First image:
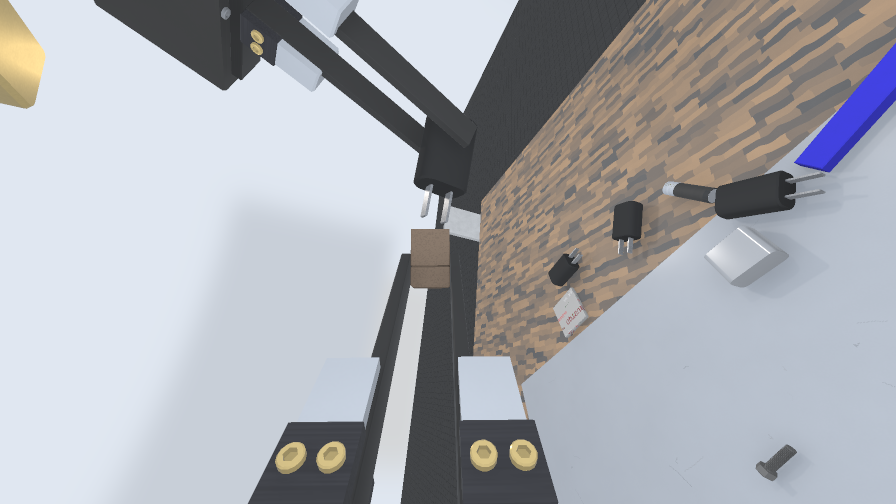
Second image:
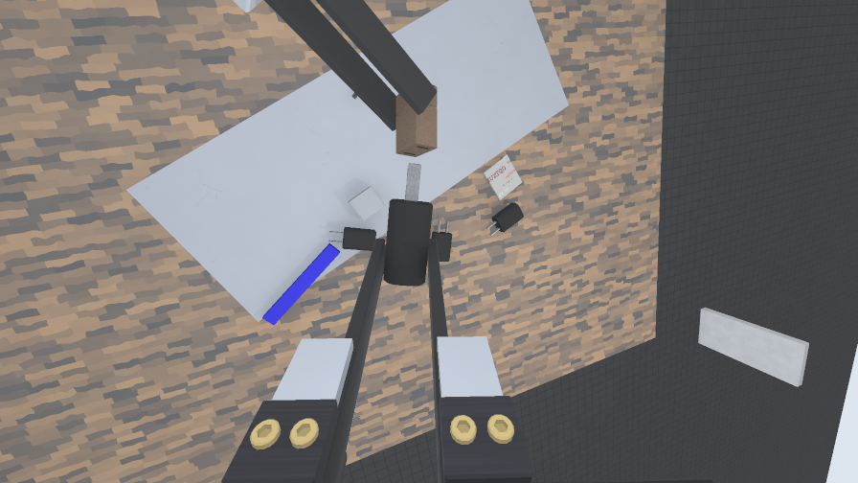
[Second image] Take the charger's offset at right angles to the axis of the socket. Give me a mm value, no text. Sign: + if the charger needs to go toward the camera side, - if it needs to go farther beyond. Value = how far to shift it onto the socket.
1.6
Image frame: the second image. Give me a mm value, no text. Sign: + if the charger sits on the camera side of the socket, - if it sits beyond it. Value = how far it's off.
-1.6
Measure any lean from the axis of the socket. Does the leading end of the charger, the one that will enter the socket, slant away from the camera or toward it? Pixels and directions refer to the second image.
toward
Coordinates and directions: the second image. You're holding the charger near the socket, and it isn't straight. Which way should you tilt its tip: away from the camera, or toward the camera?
away
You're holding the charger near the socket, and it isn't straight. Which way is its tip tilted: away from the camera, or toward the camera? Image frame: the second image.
toward
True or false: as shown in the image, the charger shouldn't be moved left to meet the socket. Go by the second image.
True
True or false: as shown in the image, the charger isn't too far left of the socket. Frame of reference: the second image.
False
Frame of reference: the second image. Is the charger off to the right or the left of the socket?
It's off to the left.
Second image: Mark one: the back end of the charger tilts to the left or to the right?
left
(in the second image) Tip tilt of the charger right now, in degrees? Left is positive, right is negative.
-5.7°
